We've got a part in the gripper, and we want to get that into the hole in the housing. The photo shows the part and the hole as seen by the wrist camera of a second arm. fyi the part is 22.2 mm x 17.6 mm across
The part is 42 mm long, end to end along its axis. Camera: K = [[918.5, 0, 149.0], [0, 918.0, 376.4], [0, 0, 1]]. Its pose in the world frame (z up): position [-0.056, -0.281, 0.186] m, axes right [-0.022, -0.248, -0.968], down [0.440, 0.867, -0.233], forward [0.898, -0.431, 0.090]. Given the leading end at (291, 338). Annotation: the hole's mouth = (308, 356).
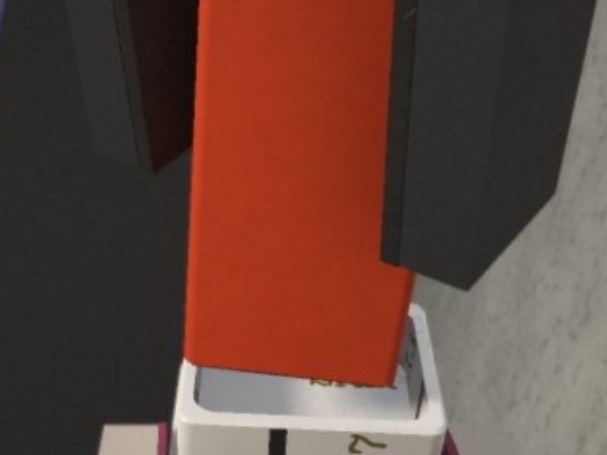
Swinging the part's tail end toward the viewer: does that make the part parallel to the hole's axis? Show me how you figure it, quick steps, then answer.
If it were straight, the part would be seen about 53° from end-on
It's seen about 59° from end-on
Its tail end leans 59 - 53 = 6° away from the viewer, so its leading end points toward the viewer
Answer: Yes
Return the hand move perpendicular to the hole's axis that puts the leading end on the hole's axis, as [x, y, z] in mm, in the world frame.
[-0.2, -0.4, -2.0]
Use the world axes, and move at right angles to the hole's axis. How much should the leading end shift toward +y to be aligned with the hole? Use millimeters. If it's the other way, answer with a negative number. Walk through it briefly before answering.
Move to the right ≈ 2.0 mm, along [-0.13, -0.11, -0.99]
Move away from the viewer ≈ 0.2 mm, along [0.40, -0.92, 0.05]
y: 2.0 × -0.11 + 0.2 × -0.92 = -0.4 mm
Answer: -0.4
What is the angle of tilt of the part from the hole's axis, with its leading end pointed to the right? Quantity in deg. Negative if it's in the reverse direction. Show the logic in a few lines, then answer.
Leading end at (291, 338)
30 mm back along its center line: (323, 69)
If it were straight, that would be at (310, 78)
The difference has a component of 12.4 px to the right
At about 10.83 px/mm, that's 12.4 / 10.83 = 1.1 mm
Its tail end leans asin(1.1 / 30) = 2° that way, so its leading end points to the left
Answer: -2
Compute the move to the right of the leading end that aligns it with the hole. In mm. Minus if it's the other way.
2.0
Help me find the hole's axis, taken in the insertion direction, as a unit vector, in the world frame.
[0.91, 0.39, -0.16]
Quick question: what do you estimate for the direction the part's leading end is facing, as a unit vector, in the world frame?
[0.87, 0.48, -0.13]
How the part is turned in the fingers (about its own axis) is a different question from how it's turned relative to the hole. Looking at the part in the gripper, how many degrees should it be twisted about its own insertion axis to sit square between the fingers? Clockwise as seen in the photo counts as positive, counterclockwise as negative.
31°
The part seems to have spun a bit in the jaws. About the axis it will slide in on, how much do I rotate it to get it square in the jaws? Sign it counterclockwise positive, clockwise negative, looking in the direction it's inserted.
-31°
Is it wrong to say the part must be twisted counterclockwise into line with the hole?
No
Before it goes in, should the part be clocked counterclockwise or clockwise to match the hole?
counterclockwise
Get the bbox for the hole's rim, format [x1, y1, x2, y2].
[191, 301, 432, 422]
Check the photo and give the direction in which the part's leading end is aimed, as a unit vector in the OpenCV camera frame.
[-0.01, 0.83, 0.56]
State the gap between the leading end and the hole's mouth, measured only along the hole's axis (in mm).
2.6 mm
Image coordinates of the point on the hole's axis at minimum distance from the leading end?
(309, 338)
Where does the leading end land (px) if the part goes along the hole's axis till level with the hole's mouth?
(290, 356)
